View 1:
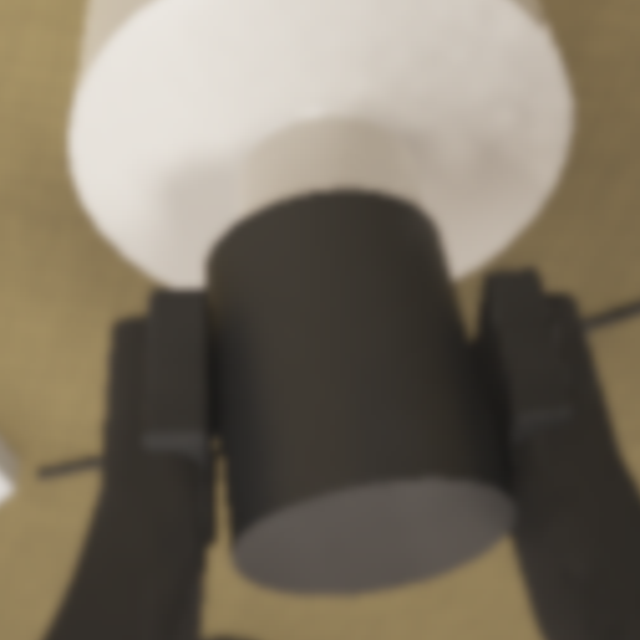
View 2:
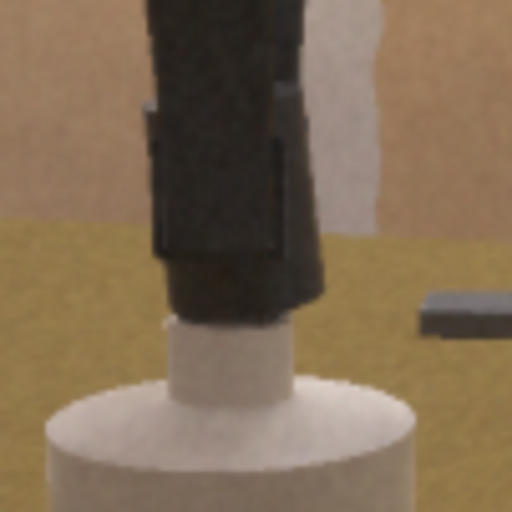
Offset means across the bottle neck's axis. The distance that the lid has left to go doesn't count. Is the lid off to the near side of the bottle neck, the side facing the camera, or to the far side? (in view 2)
far
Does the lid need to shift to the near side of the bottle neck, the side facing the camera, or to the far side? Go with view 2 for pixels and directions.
near
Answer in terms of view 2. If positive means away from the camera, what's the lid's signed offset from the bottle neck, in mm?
+0.9 mm
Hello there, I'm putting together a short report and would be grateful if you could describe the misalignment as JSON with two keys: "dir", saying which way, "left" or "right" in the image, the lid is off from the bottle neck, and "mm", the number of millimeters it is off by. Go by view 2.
{"dir": "right", "mm": 2.5}
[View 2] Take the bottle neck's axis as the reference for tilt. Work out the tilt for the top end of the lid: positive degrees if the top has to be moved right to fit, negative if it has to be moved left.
+5.9°
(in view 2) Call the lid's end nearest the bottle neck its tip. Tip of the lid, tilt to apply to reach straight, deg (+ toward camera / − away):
3.4°
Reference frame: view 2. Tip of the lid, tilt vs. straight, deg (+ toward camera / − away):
-3.4°
